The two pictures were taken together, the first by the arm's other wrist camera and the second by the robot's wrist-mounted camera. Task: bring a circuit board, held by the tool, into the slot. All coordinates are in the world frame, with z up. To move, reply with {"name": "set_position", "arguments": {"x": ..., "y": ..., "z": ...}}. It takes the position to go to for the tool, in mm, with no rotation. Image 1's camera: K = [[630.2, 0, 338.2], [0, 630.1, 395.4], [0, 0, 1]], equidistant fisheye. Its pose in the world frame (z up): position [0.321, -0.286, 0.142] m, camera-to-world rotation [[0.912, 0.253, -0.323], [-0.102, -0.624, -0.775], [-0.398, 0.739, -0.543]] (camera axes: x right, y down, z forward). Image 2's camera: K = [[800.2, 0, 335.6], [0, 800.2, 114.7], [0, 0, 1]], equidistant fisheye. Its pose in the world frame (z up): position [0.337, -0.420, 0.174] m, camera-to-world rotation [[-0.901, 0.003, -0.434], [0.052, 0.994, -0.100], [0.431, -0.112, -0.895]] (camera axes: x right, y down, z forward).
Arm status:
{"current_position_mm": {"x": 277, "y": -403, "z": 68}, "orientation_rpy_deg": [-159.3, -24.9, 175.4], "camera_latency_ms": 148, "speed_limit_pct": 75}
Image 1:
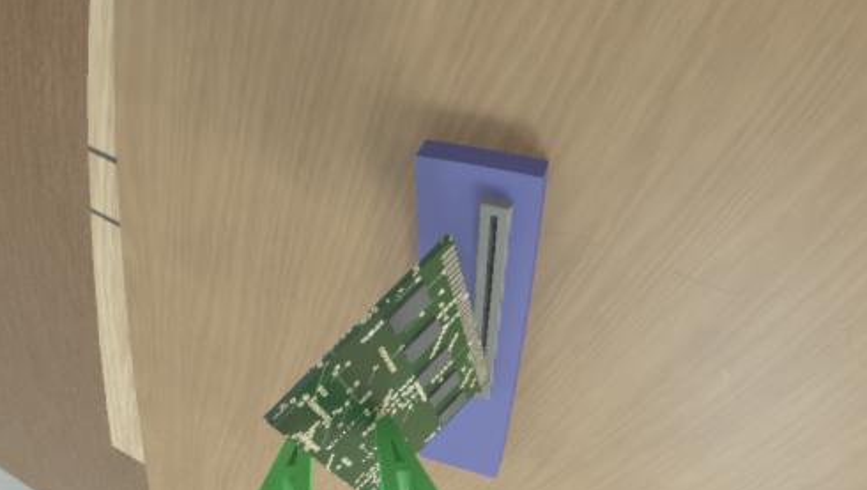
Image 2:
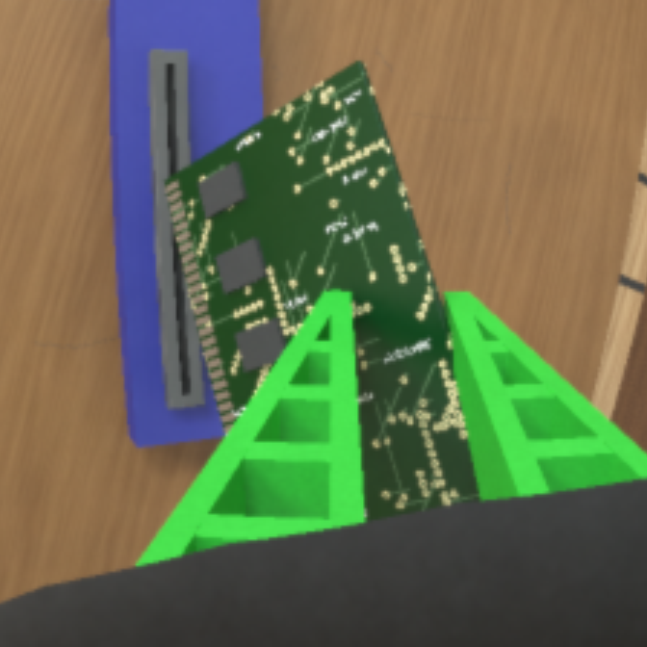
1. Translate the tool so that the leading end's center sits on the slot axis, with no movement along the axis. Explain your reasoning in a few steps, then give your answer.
Now at {"x": 277, "y": -403, "z": 68}
Move by {"x": -2, "y": -23, "z": 0}
x: 277 - 2 = 275
y: -403 - 23 = -426
z: 68 + 0 = 68
So: {"name": "set_position", "arguments": {"x": 275, "y": -426, "z": 68}}
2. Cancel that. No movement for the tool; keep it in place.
{"name": "set_position", "arguments": {"x": 277, "y": -403, "z": 68}}
